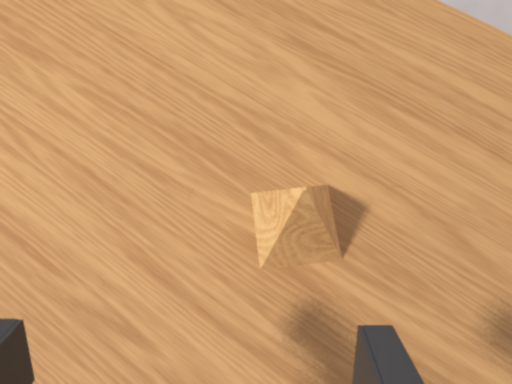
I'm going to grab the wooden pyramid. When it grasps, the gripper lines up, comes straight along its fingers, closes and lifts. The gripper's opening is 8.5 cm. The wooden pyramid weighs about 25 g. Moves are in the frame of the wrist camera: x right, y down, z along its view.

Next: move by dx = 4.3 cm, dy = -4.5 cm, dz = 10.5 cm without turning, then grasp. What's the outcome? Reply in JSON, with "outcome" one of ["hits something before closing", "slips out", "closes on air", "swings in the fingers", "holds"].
{"outcome": "holds"}

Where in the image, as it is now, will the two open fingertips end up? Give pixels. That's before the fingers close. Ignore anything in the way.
[224, 184] and [391, 186]

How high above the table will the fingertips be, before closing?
3.6 cm

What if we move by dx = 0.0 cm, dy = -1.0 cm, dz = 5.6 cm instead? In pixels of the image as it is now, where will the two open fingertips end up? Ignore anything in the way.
[105, 271] and [321, 275]

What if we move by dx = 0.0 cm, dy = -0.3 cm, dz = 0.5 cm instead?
[39, 333] and [350, 338]

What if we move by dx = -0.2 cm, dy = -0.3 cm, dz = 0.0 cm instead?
[21, 337] and [345, 343]
